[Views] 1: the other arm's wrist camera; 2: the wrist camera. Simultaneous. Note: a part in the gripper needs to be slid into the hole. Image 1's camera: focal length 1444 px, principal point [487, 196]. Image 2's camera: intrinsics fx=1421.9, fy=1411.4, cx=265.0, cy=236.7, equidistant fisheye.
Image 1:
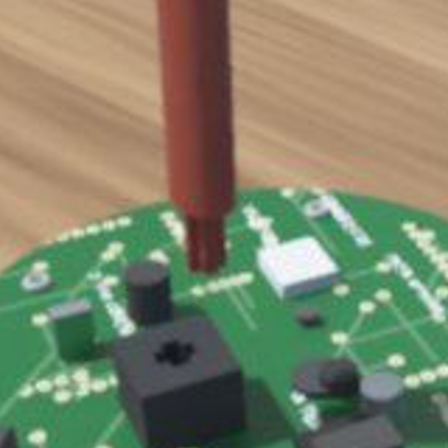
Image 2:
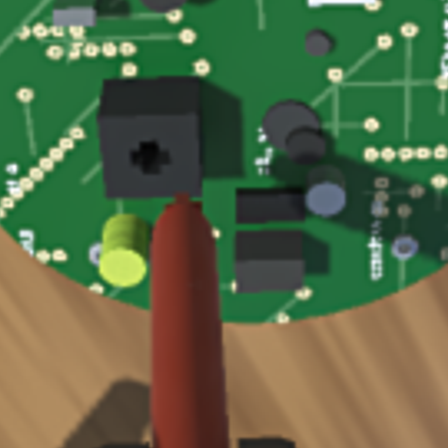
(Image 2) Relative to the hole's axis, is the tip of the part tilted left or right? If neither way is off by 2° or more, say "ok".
Left
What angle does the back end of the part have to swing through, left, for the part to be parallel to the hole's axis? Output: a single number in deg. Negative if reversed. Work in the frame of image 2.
3
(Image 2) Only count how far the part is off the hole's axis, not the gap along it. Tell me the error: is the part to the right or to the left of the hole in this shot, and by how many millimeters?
To the right, 5.0 millimeters
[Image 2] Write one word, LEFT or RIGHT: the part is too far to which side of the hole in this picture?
RIGHT
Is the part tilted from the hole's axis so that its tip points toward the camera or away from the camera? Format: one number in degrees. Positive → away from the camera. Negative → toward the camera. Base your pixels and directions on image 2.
6
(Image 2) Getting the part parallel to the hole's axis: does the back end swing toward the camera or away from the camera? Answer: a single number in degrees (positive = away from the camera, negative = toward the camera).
6
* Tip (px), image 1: [206, 267]
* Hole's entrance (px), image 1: [175, 353]
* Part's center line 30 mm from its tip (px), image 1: [194, 41]
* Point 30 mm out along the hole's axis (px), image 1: [153, 152]
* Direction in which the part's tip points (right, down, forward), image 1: [-0.04, 0.90, 0.43]
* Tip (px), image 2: [183, 208]
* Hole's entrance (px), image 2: [150, 157]
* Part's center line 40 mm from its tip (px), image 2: [188, 394]
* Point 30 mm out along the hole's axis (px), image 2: [133, 294]
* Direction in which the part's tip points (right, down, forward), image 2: [-0.06, -0.50, 0.86]
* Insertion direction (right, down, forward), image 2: [0.00, -0.59, 0.81]
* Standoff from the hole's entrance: 12.1 mm
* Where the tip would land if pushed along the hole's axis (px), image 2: [187, 157]
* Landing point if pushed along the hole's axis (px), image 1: [213, 343]
